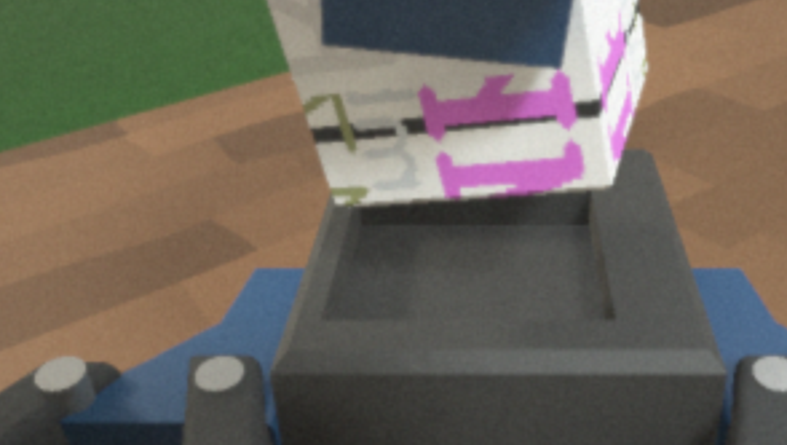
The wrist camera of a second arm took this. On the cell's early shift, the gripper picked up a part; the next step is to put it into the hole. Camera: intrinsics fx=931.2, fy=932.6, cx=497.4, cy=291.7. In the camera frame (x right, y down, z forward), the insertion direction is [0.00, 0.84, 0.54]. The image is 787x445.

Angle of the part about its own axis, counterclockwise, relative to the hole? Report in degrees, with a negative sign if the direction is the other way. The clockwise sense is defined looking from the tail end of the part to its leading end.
-14
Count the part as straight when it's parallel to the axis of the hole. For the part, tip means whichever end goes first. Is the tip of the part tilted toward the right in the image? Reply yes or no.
yes
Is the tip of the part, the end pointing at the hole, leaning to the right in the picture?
Yes
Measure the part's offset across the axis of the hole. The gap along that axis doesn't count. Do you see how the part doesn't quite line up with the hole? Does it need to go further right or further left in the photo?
It needs to go further left.
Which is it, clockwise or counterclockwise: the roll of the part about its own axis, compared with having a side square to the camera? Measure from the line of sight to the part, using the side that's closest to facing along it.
clockwise
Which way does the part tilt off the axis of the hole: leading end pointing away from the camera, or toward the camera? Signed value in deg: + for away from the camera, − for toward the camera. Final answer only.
0
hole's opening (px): [471, 247]
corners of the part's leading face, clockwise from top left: [427, 102], [639, 80], [604, 189], [349, 207]
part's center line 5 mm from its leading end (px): [493, 94]
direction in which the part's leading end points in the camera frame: [0.20, 0.82, 0.53]
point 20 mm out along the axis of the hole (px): [468, 72]
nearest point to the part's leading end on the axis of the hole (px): [469, 139]
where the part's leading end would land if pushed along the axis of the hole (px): [502, 247]
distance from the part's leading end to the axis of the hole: 3.5 mm
